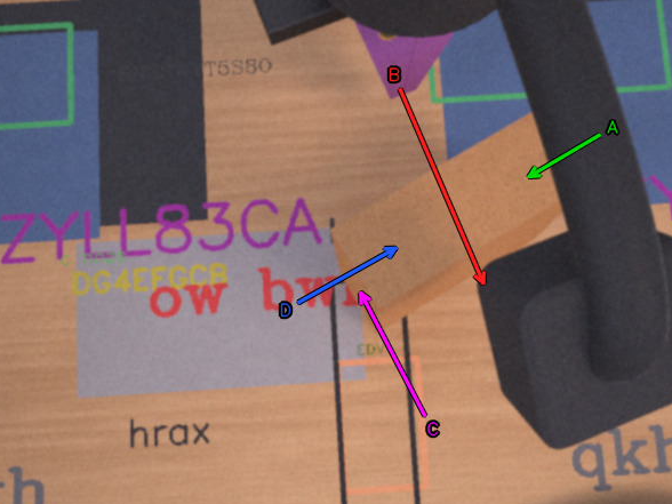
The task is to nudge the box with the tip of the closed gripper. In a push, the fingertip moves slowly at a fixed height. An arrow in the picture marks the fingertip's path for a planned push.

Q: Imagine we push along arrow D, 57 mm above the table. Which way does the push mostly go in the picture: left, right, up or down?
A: right

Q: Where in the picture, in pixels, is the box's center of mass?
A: [448, 234]

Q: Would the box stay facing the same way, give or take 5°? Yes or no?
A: Yes
